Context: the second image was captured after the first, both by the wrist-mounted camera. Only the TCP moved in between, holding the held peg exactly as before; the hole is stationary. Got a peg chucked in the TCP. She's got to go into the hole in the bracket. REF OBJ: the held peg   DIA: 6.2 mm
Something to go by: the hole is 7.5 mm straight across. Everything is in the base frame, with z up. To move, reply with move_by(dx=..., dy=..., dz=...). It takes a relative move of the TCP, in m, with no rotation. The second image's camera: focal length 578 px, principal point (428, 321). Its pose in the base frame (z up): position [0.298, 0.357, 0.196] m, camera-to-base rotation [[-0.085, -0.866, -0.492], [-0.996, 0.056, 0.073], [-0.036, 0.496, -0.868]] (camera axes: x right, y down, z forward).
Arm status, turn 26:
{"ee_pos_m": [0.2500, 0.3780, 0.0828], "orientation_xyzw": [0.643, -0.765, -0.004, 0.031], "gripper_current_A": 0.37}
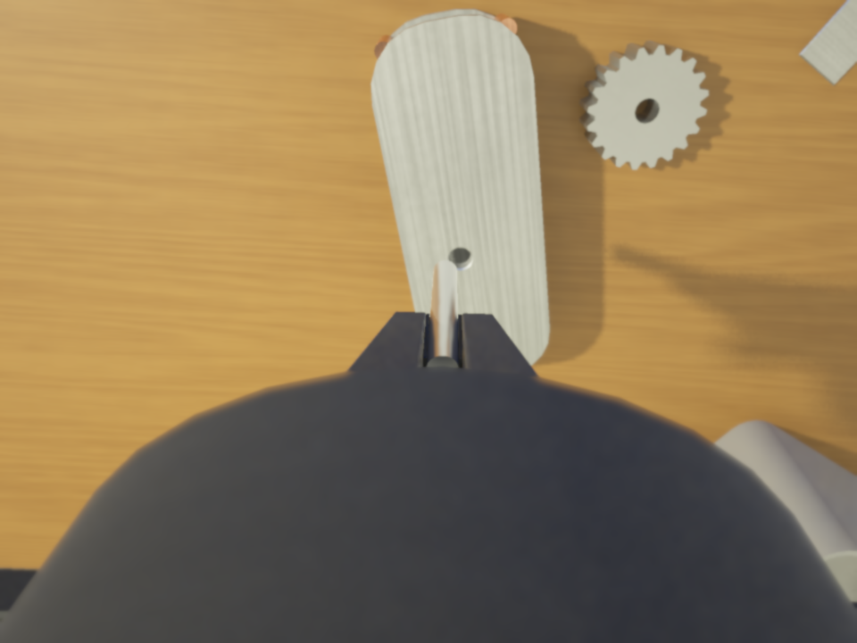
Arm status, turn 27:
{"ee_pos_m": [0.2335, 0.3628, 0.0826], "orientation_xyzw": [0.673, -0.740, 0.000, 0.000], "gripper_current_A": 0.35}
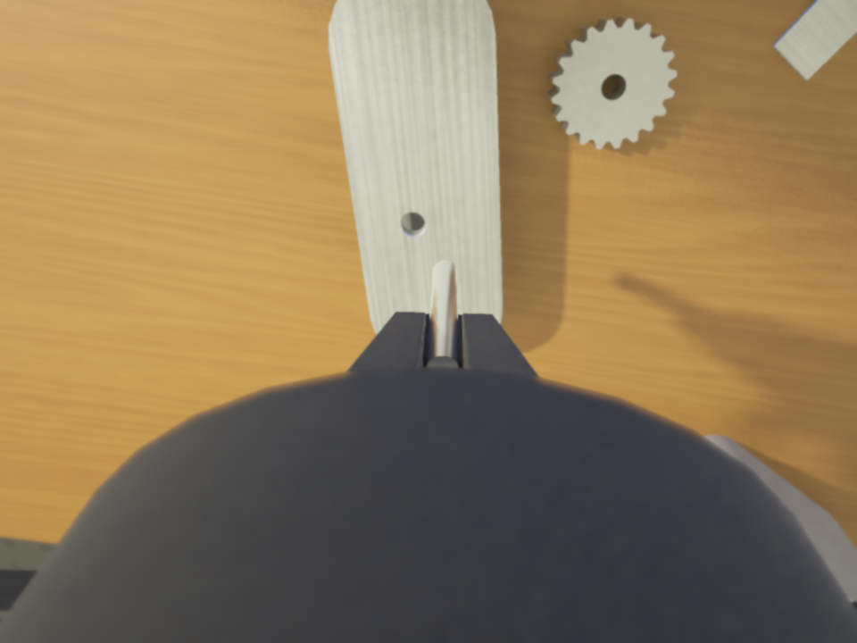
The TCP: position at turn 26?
[0.2500, 0.3780, 0.0828]
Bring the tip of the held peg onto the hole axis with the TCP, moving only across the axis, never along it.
move_by(dx=0.0013, dy=0.0103, dz=0.0000)
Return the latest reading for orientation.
[0.673, -0.740, 0.000, 0.000]
